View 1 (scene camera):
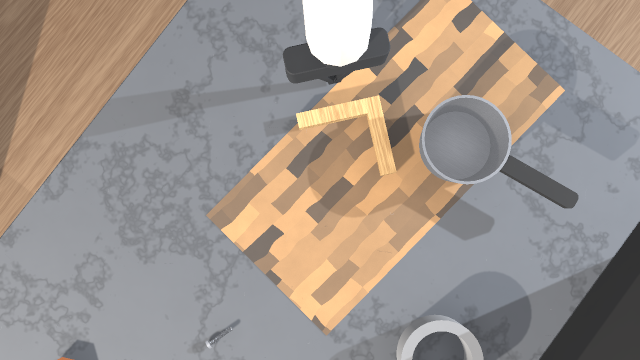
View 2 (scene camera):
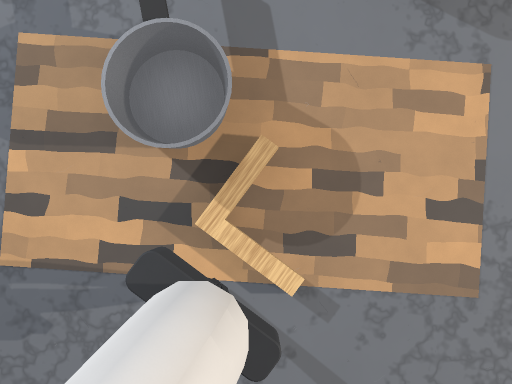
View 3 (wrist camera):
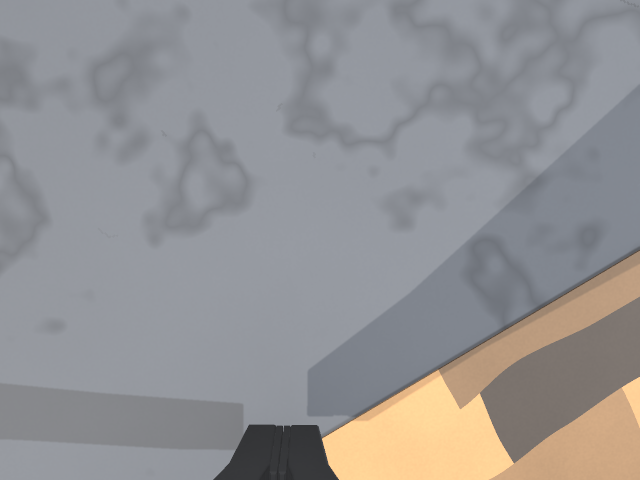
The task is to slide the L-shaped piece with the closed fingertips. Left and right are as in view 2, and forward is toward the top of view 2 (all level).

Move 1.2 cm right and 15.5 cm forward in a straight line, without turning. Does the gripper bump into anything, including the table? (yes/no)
yes
